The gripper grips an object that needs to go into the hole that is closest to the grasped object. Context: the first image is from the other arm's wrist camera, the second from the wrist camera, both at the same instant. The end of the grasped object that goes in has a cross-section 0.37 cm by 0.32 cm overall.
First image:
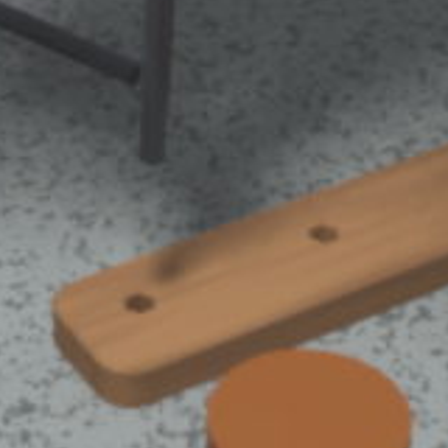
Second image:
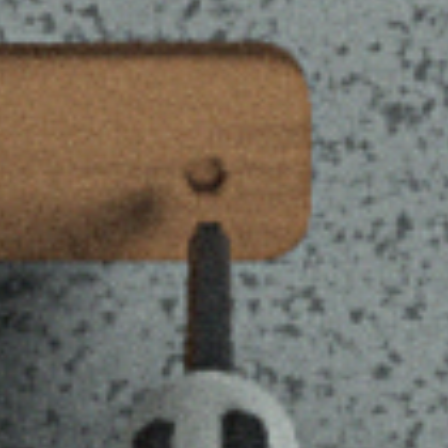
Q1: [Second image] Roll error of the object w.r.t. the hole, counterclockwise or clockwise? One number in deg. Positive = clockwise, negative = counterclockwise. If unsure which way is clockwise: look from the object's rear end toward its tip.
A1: 0.0
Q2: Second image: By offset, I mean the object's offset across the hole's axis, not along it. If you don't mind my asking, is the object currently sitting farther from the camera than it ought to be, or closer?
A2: closer
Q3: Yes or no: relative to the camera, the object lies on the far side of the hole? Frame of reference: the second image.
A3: No
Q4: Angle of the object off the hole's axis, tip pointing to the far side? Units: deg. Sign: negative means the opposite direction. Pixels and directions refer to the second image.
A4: +2.1
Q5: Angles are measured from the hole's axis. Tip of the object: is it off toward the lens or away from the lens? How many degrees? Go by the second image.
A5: Away from the lens, 2.1°
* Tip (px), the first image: (151, 158)
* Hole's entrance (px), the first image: (139, 301)
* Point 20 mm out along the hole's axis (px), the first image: (140, 180)
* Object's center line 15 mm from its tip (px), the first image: (156, 61)
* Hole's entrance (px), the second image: (205, 178)
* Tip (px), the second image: (209, 240)
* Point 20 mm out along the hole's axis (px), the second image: (207, 250)
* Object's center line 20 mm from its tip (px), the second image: (209, 321)
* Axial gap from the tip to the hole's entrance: 25.2 mm
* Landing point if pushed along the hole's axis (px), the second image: (206, 150)
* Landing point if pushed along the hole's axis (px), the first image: (149, 312)
